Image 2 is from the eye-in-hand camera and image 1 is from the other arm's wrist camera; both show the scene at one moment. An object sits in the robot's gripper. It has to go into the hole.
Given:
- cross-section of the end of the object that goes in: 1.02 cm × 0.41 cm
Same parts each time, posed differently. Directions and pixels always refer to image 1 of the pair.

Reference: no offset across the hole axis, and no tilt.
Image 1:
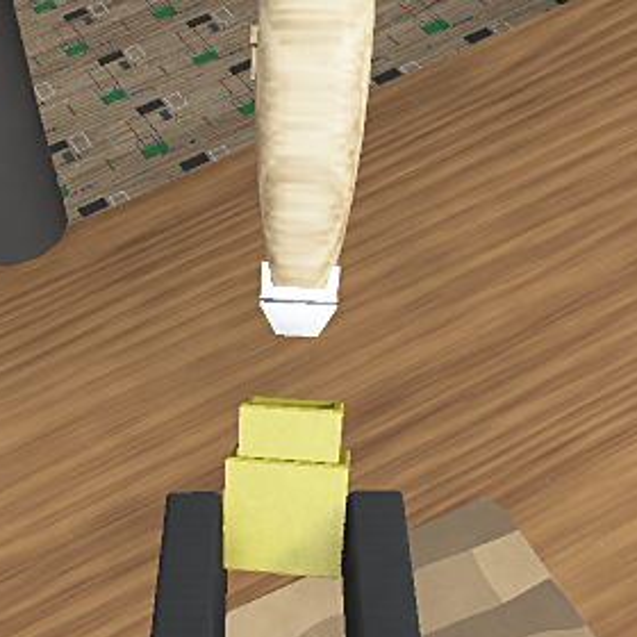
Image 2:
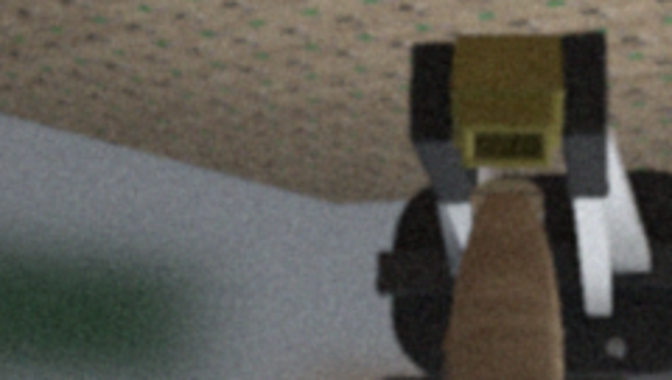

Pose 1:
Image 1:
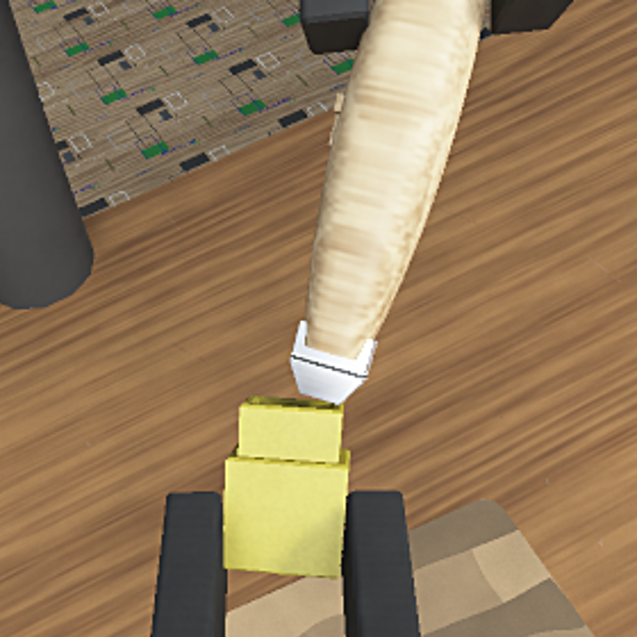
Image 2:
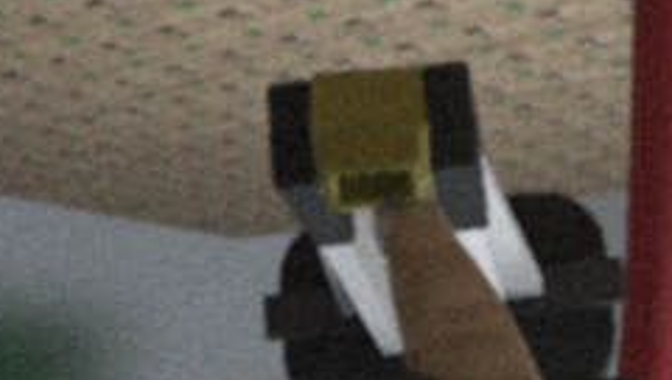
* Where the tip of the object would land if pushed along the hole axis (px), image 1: (320, 407)

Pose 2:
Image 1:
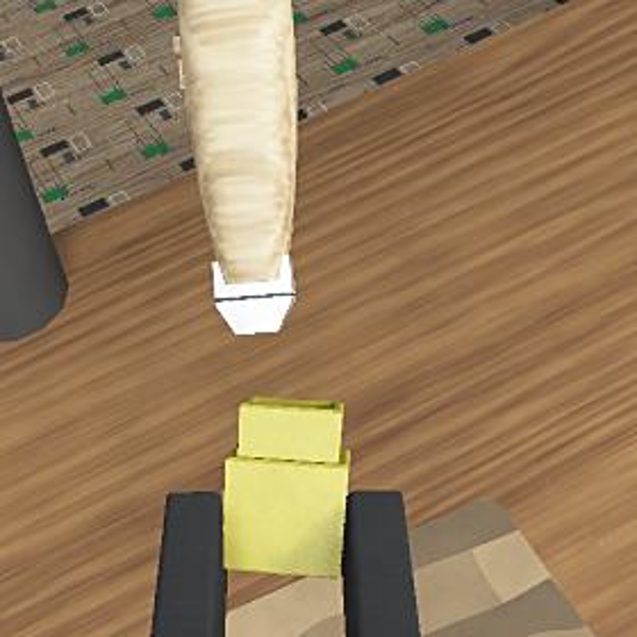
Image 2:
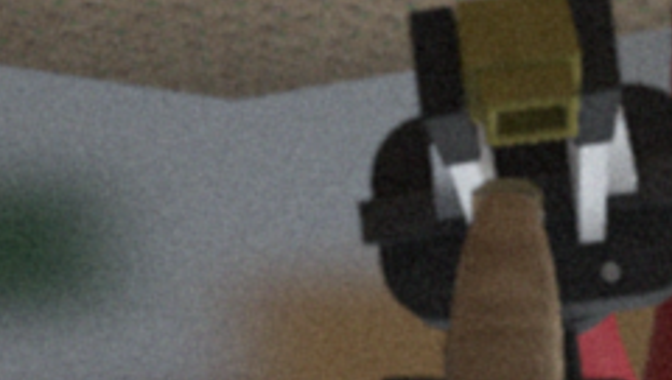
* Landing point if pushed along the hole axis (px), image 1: (254, 403)

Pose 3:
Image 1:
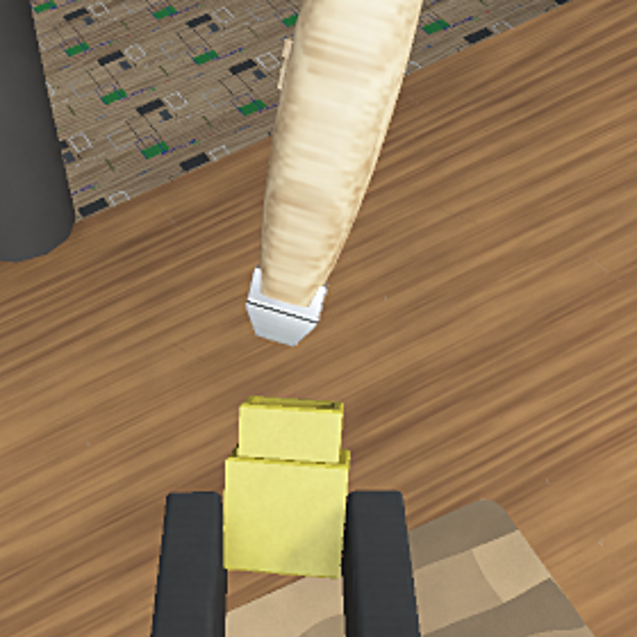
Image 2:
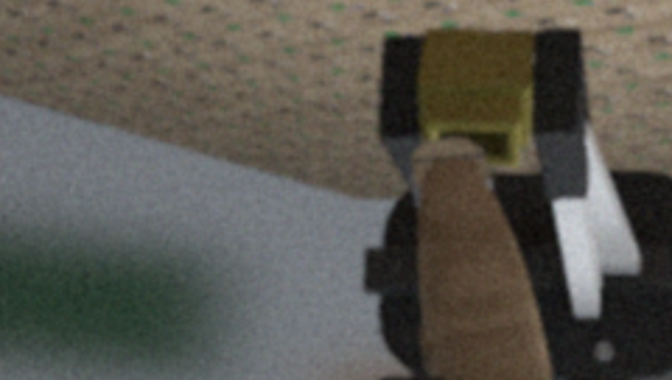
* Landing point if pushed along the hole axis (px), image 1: (273, 394)

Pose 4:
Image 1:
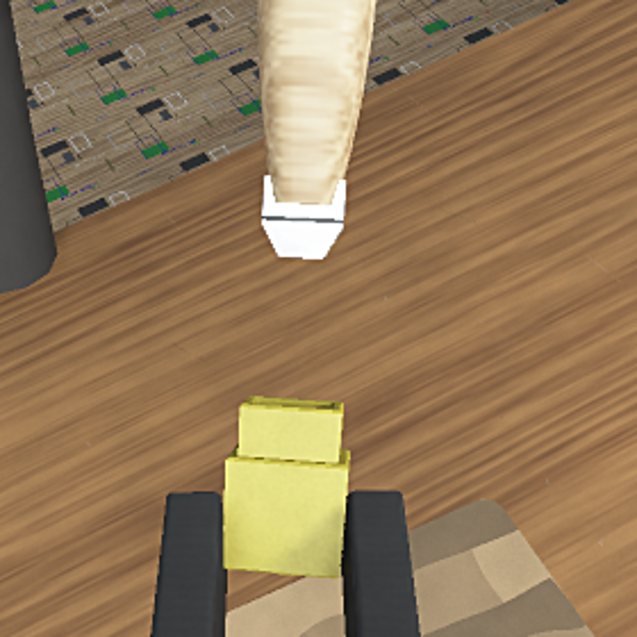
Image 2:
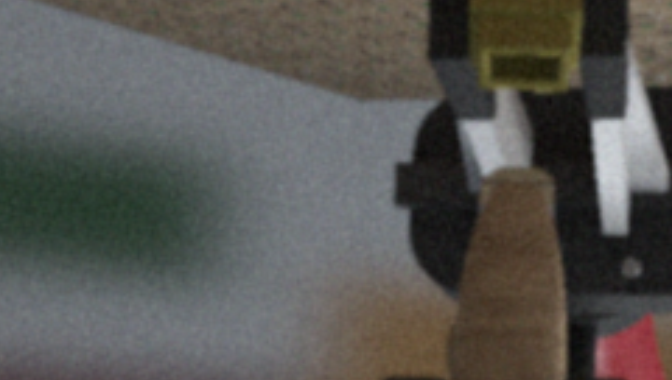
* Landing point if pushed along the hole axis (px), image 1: (292, 407)

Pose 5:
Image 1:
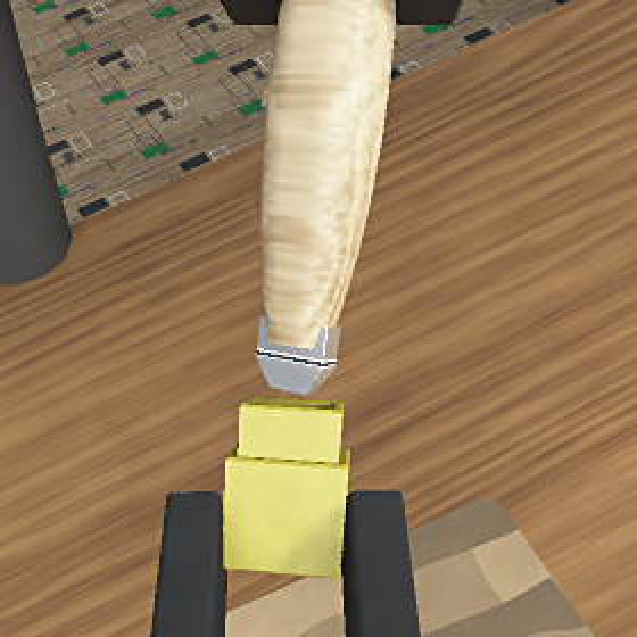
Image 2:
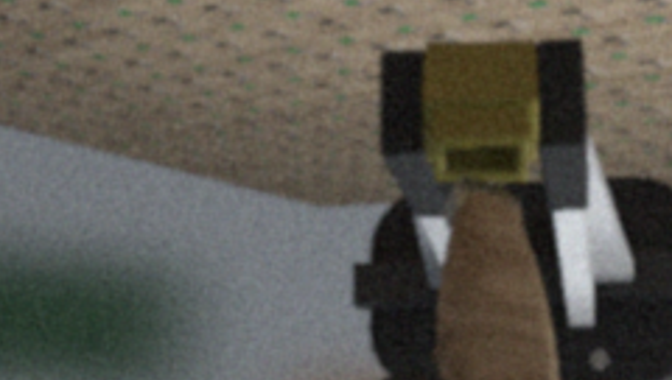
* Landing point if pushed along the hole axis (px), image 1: (291, 406)
